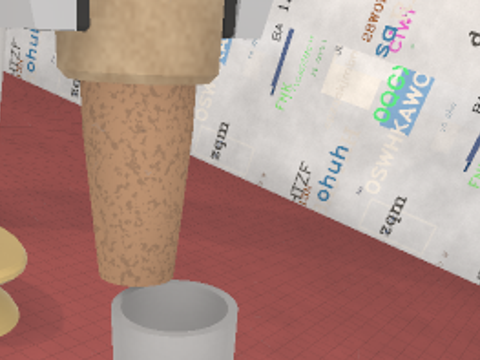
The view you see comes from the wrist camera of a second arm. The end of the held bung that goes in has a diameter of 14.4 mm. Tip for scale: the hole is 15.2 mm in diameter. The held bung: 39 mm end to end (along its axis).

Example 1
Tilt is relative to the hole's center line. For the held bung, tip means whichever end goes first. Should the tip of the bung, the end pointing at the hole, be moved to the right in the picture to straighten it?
Yes

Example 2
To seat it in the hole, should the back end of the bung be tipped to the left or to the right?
left

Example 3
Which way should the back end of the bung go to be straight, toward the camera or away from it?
Toward the camera, by 5.2°.

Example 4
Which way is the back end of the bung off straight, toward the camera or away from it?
Away from the camera, by 5.2°.

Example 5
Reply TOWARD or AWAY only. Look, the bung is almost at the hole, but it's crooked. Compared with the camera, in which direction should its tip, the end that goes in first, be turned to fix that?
AWAY

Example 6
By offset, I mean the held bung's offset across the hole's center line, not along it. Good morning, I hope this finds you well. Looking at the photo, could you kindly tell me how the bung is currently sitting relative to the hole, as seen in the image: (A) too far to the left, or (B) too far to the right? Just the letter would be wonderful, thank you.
A

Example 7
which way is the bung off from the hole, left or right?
left

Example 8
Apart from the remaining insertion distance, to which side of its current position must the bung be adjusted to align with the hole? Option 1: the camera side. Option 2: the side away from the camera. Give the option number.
1

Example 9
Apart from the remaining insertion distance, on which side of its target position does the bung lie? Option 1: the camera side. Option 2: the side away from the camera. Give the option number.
2

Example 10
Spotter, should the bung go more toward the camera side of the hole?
Yes
